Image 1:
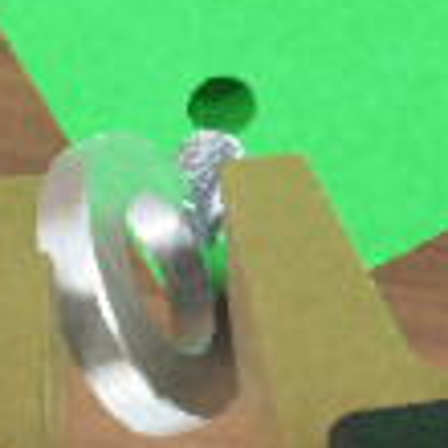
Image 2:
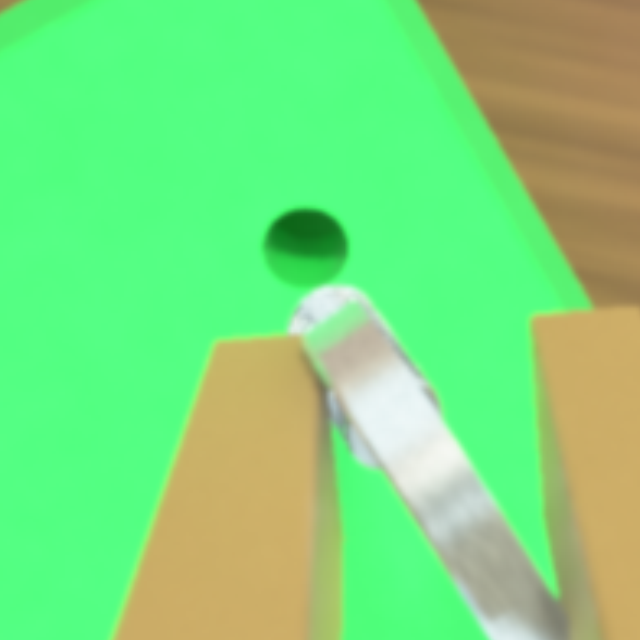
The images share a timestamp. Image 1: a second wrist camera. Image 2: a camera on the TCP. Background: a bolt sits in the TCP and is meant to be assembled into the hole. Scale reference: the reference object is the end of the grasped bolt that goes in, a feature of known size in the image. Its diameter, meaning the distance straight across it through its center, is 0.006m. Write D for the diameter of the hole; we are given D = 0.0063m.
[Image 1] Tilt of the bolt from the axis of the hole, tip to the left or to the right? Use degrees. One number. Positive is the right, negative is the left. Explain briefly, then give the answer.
Tip at (212, 161)
30 mm back along its center line: (107, 358)
If it were straight, that would be at (254, 367)
The difference has a component of 142.0 px to the left
At about 16.38 px/mm, that's 142.0 / 16.38 = 8.7 mm
Its rear end leans asin(8.7 / 30) = 17° that way, so its tip points to the right
Answer: +17

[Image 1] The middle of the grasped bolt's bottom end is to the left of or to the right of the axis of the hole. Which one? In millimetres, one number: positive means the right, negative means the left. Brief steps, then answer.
Tip at (212, 161), hole at (222, 107)
Gap along the axis ≈ 12.1 mm
Pushed straight in, it lands at (200, 104)
Its miss has a component of 20.2 px to the left
Scale that way ≈ 11.14 px/mm
Offset = 20.2 / 11.14 = 1.8 mm
Answer: -1.8

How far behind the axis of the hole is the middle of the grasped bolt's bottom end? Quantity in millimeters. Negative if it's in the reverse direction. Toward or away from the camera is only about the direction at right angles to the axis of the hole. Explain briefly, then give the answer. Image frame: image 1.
Image 1: tip at (212, 161), hole at (222, 107)
Image 2: tip at (330, 327), hole at (305, 248)
Let g be the gap along the axis, d the offset away from image 1's camera, and s the offset to the right in image 1
s ≈ -1.8 mm
In image 1 it looks 4.1 mm out along the axis: 0.4 g + 0.92 d + 0.02 s = 4.1
In image 2 it looks 4.8 mm out along the axis: 0.39 g - 0.87 d + 0.29 s = 4.8
Solving: g = 12.0 mm, d = -0.7 mm
Answer: -0.7
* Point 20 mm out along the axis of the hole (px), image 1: (246, 208)
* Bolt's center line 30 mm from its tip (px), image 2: (510, 597)
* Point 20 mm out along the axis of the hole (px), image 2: (295, 382)
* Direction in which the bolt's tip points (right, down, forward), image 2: [-0.29, -0.21, 0.93]
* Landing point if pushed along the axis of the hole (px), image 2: (333, 251)
